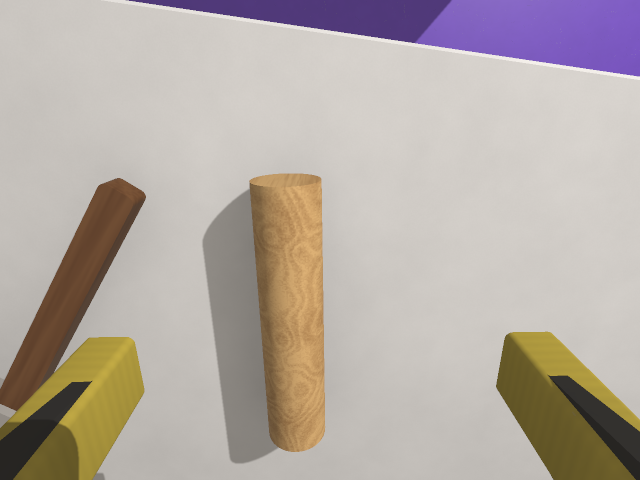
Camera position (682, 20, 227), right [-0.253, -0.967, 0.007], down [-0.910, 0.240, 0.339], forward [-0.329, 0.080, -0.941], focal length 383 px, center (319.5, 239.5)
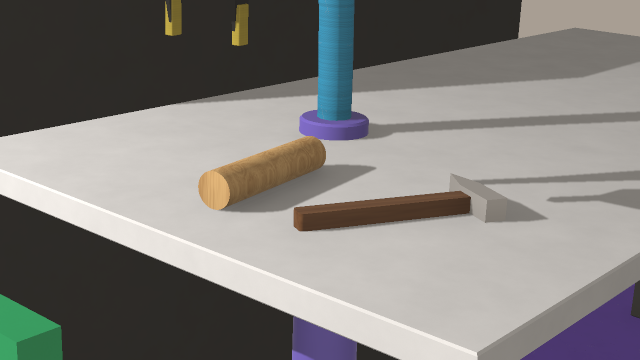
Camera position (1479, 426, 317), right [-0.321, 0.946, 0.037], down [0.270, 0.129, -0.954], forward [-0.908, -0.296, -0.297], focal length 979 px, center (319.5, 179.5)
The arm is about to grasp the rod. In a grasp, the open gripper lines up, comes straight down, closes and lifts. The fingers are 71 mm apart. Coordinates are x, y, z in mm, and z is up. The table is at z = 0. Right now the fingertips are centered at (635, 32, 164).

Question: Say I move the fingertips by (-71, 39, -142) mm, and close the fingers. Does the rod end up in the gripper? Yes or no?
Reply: Yes

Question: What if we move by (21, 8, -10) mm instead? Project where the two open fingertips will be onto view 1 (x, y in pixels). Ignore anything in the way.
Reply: (84, 262) and (427, 258)

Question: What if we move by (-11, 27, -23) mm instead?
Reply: (101, 364) and (365, 361)

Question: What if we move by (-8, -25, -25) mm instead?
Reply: (285, 306) and (556, 303)

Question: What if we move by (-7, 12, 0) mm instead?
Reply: (99, 404) and (443, 400)

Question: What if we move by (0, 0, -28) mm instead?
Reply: (187, 296) and (451, 293)

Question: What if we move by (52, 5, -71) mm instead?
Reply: (156, 103) and (372, 100)
